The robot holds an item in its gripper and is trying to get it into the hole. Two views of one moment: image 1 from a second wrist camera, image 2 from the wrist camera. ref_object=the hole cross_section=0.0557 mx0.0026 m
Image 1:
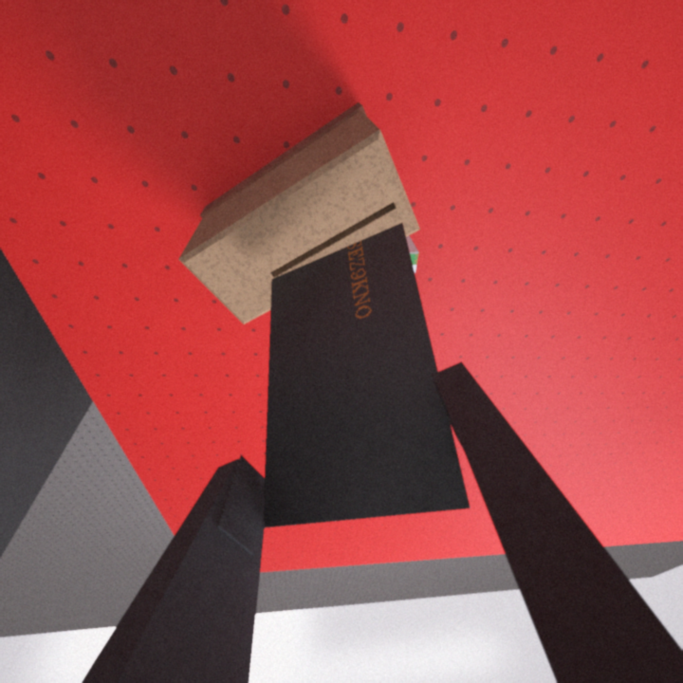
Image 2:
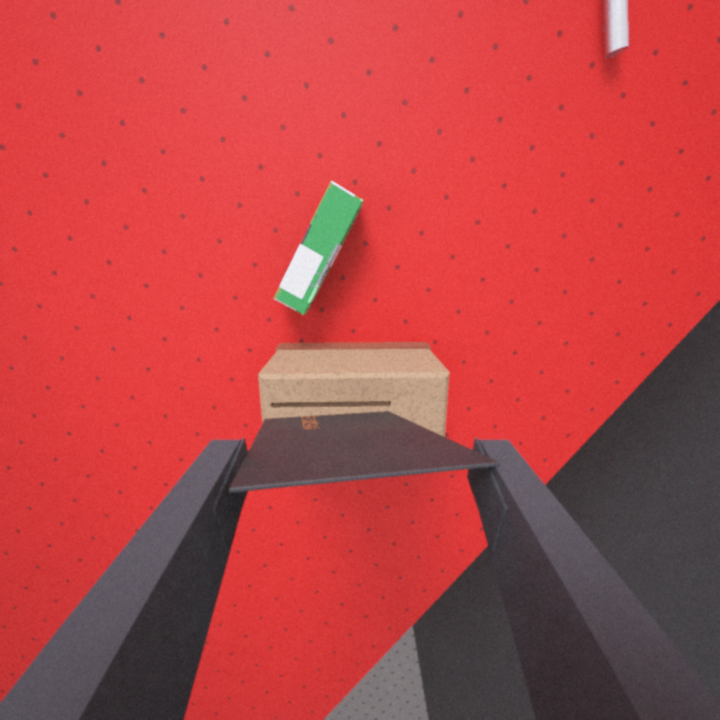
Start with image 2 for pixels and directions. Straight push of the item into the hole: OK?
Not yet. Tilt the item's back end 7 degrees to the left and 18 degrees further from the camera, pivoting on its tip. Then guide it straight in.
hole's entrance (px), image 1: (330, 242)
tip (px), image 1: (332, 253)
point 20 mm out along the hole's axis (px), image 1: (333, 267)
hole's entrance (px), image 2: (331, 404)
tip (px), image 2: (328, 415)
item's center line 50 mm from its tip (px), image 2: (346, 438)
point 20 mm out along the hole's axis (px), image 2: (328, 423)
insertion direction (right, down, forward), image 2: [-0.02, -0.27, 0.96]
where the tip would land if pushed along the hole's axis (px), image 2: (330, 405)
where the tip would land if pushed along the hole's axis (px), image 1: (330, 240)
